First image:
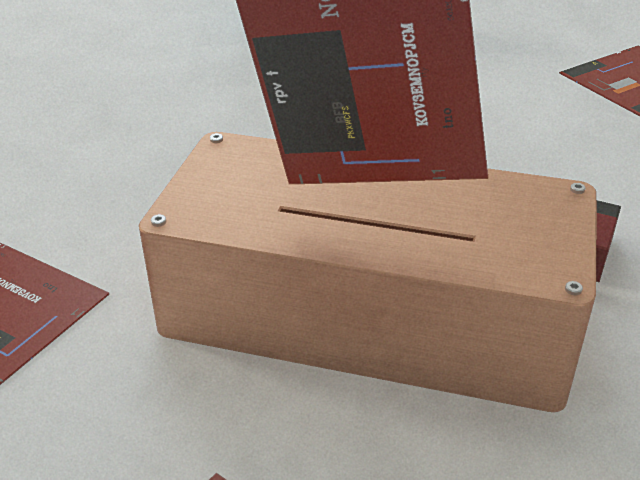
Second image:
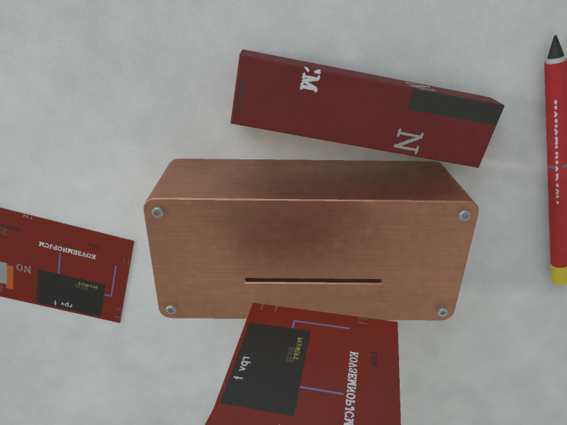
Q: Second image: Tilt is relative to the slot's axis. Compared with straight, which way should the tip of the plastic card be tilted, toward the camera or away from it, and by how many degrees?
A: Away from the camera, 2°
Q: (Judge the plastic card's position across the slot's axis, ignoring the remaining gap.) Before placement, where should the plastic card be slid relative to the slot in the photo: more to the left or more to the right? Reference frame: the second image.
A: It should be slid more to the left.
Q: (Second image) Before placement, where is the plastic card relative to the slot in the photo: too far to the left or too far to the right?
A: It's too far to the right.
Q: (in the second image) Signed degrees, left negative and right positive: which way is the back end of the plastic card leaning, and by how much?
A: -12°
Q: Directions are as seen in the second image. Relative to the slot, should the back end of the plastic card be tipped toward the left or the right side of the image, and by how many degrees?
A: Toward the right side, 12 degrees
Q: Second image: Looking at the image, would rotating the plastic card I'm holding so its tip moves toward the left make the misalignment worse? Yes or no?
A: No
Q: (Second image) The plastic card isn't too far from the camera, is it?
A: Yes, it is.
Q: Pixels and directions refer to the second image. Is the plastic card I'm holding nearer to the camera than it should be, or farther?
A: It's farther than it should be.
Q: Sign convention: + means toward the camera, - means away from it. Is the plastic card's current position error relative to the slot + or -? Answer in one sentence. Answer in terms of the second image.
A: The error is -.
